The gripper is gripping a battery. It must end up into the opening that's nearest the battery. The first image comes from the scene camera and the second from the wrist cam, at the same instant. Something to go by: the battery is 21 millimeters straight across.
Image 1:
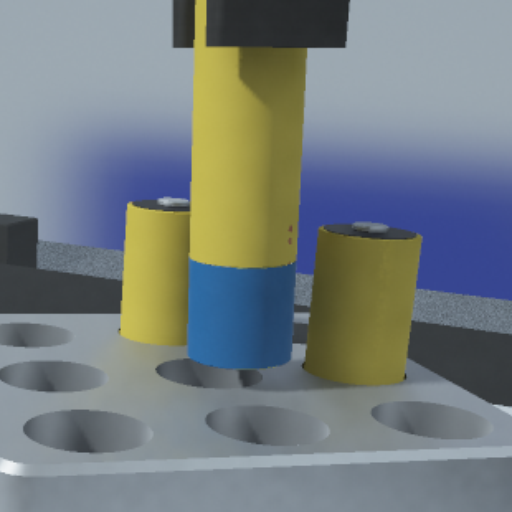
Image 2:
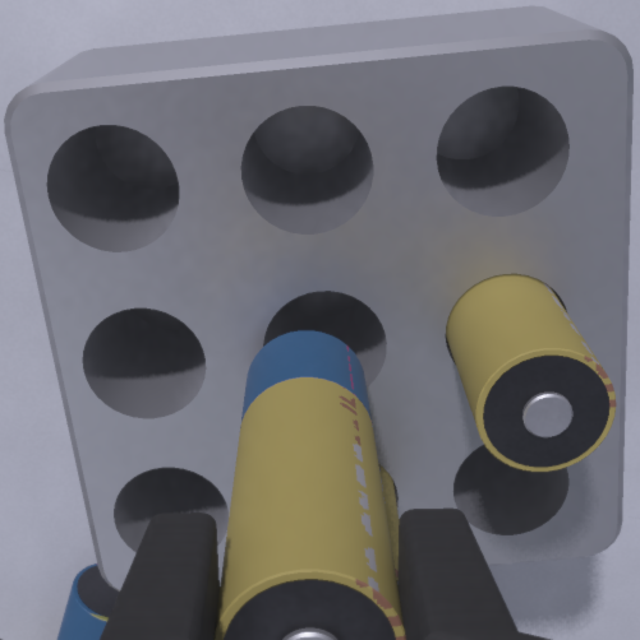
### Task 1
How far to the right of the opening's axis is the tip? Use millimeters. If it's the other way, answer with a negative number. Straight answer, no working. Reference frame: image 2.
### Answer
-3.6

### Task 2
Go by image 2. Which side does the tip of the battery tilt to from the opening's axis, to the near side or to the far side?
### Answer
Far side

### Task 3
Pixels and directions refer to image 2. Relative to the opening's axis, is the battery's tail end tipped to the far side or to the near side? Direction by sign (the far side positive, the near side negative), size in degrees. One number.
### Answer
-2.7

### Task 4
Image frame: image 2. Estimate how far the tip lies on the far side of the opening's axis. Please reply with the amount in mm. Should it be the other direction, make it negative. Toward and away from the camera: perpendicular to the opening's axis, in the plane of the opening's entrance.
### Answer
+5.0

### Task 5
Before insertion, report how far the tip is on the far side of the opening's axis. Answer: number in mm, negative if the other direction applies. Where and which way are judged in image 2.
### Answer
+5.0
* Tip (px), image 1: [239, 356]
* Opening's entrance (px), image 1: [209, 372]
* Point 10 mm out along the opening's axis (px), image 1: [212, 325]
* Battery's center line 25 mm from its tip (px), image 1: [243, 233]
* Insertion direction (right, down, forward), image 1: [-0.06, 0.96, 0.27]
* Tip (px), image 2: [305, 385]
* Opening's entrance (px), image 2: [325, 348]
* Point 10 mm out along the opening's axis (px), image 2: [326, 373]
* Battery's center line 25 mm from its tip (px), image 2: [306, 453]
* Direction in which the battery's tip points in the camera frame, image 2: [-0.02, -0.32, 0.95]
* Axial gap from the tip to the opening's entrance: 4.5 mm
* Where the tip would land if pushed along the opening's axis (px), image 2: [305, 373]
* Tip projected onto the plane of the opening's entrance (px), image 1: [237, 377]
